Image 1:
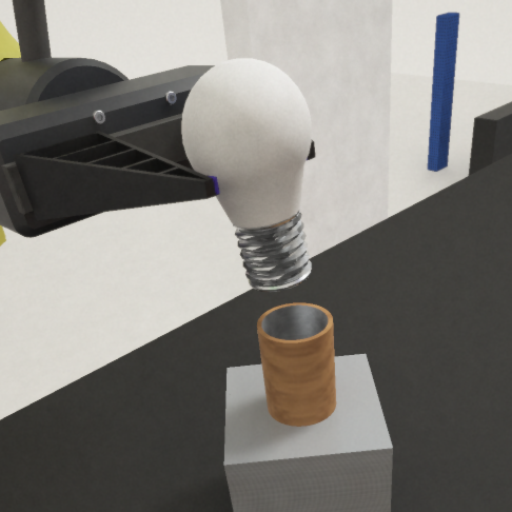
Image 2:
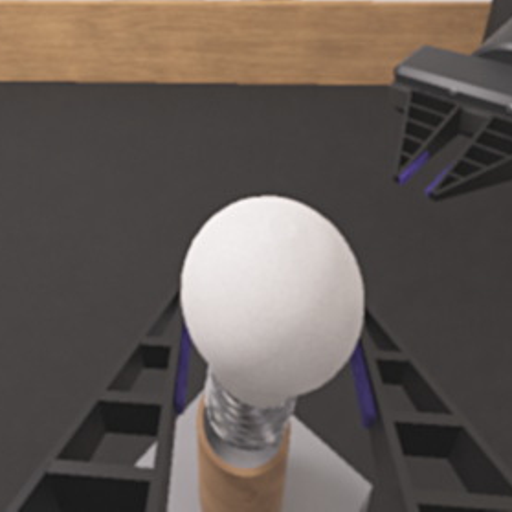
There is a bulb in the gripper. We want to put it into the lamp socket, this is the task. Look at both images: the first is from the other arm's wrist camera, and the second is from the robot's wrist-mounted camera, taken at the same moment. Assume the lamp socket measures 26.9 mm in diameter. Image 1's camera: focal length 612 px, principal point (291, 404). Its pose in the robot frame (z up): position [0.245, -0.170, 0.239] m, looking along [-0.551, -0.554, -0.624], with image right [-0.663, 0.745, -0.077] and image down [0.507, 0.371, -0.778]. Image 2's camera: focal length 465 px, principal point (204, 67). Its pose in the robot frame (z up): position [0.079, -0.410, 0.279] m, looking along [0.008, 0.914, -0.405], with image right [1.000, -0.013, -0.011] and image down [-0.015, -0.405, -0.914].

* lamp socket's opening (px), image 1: (294, 321)
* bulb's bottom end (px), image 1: (280, 276)
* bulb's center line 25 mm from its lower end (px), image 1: (266, 215)
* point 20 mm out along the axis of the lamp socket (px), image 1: (290, 276)
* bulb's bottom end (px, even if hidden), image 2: (247, 402)
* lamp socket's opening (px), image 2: (243, 419)
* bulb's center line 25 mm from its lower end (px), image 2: (256, 355)
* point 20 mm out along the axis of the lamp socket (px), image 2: (244, 380)
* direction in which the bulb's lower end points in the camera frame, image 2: [-0.06, 0.87, 0.49]
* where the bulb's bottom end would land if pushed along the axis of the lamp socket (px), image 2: (245, 439)
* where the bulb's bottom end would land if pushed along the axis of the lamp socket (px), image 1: (284, 318)
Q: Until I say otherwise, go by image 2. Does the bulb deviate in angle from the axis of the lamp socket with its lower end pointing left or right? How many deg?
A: 5 deg left
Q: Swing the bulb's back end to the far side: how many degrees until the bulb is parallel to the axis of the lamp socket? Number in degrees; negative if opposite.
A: 5
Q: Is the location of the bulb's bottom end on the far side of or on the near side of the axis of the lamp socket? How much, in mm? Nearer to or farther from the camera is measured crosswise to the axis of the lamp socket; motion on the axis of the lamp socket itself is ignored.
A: 5.5 mm to the near side
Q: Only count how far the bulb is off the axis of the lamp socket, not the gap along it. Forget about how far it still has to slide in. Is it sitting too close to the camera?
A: Yes
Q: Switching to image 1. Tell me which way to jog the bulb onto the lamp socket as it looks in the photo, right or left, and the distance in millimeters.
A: Right, 4.1 millimeters
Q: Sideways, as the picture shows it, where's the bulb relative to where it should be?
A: Too far left
